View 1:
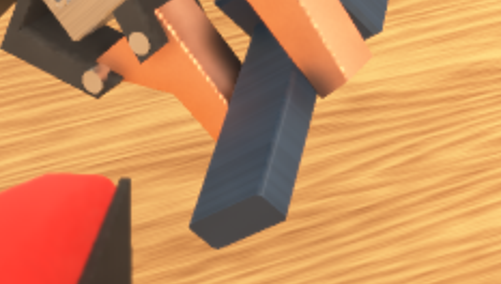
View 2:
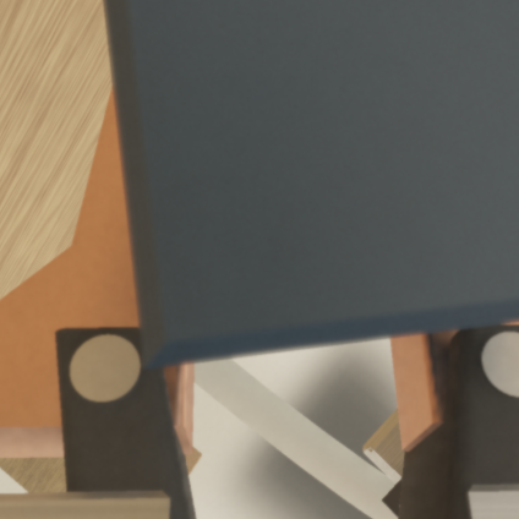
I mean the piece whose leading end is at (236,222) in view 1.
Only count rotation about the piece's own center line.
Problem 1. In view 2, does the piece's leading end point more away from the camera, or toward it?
Away
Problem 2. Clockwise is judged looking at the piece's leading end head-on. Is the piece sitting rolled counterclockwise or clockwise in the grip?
Clockwise
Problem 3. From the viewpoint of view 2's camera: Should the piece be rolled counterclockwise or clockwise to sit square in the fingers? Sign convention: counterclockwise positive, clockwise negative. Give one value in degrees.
-6
